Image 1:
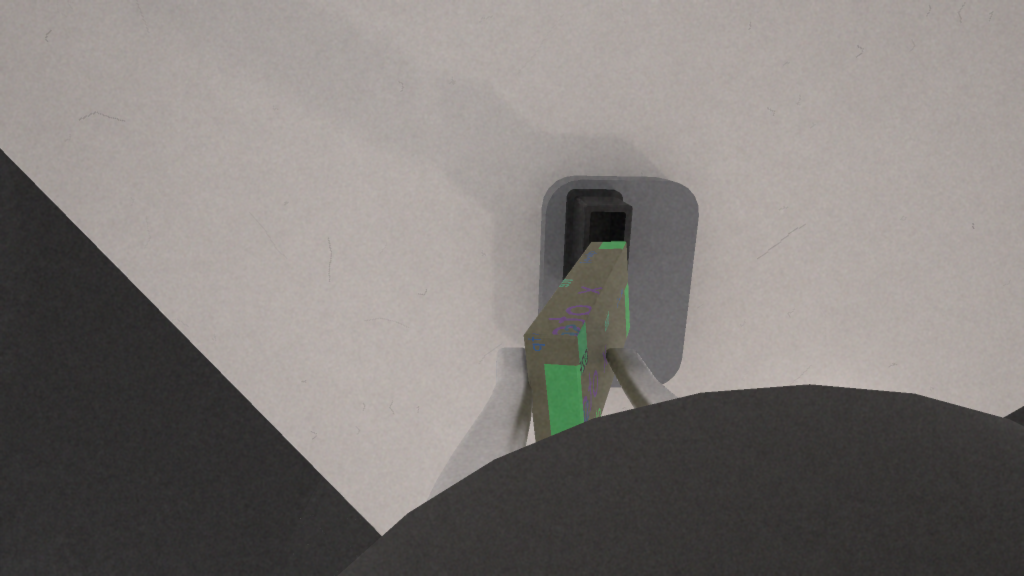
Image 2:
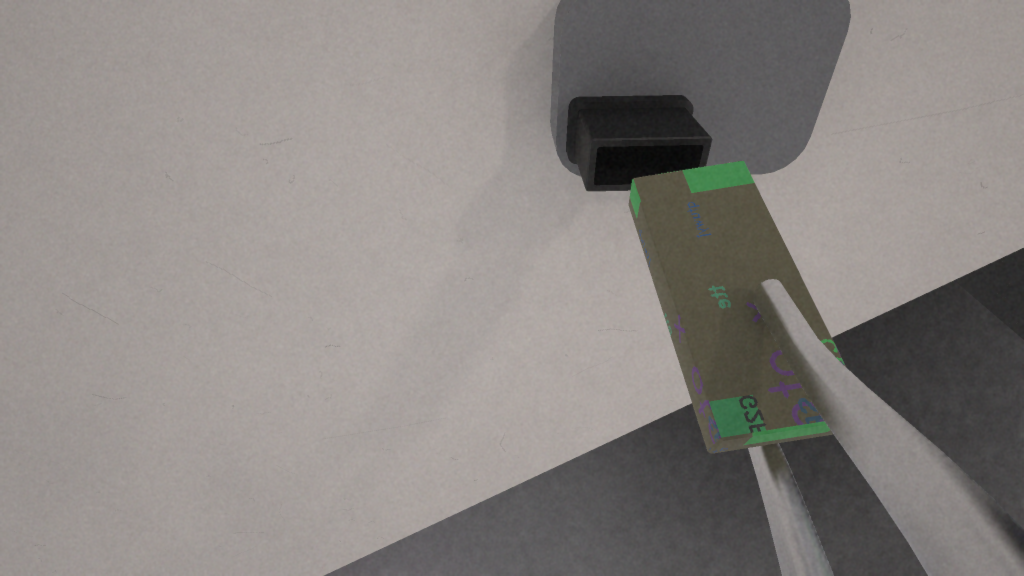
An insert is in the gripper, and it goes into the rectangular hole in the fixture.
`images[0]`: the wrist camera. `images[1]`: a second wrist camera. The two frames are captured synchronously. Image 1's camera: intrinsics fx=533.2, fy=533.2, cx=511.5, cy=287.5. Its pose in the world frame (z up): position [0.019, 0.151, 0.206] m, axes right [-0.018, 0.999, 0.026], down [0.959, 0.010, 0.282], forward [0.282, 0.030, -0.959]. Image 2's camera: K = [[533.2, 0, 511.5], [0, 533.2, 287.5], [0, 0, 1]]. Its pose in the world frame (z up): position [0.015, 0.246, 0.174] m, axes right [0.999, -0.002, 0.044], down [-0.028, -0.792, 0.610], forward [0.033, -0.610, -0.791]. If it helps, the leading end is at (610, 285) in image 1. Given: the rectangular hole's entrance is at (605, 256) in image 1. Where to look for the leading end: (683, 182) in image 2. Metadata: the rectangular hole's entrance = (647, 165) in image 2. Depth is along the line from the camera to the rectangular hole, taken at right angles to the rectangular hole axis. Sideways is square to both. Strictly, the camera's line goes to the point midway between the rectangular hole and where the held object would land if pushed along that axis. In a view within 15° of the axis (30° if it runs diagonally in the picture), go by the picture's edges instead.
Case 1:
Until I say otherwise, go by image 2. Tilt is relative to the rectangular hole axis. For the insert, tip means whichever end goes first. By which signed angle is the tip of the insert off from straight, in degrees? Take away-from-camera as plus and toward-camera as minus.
-20°

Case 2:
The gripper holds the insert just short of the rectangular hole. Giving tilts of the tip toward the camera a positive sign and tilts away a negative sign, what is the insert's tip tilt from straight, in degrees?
+20°

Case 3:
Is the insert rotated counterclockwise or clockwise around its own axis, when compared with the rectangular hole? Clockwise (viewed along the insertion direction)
Counterclockwise

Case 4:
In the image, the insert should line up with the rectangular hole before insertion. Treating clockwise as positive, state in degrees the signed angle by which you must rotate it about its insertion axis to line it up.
+7°

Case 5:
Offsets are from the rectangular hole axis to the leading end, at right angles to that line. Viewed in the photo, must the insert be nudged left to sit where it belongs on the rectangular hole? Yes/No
Yes

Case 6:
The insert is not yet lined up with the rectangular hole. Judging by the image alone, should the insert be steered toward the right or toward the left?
Toward the left

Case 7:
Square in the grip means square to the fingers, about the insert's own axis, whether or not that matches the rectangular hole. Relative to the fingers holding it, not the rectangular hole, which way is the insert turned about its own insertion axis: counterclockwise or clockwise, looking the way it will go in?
Counterclockwise

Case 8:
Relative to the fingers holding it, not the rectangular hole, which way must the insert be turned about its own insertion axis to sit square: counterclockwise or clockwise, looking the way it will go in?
Clockwise
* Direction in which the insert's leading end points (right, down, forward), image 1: [0.33, -0.35, 0.88]
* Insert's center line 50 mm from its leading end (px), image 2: (758, 368)
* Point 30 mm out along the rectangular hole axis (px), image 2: (681, 224)
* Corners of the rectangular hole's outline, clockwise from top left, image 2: (597, 146), (704, 144), (695, 183), (593, 185)
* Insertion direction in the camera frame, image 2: [-0.04, -0.61, 0.79]
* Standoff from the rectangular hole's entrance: 10.4 mm
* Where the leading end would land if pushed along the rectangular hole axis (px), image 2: (672, 164)
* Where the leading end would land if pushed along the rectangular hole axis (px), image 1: (604, 276)

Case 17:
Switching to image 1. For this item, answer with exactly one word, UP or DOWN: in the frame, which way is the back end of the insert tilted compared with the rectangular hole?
DOWN

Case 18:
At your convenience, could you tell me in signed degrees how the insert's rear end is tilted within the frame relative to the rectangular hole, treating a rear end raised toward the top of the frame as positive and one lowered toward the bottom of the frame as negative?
-5°
